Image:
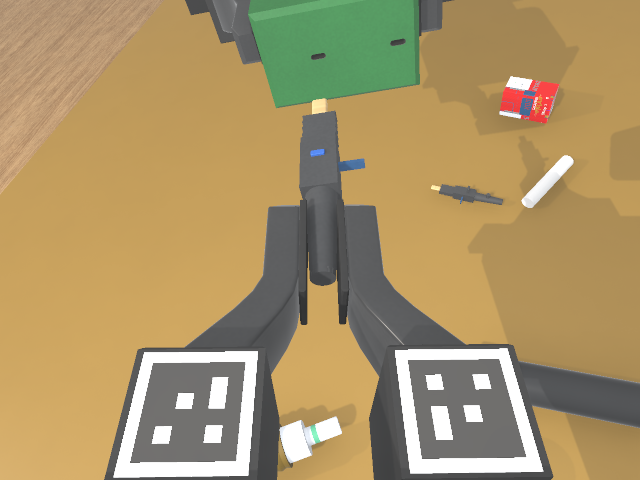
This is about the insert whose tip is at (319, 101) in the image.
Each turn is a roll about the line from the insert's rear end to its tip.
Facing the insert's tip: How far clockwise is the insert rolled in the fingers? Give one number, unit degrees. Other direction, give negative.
10
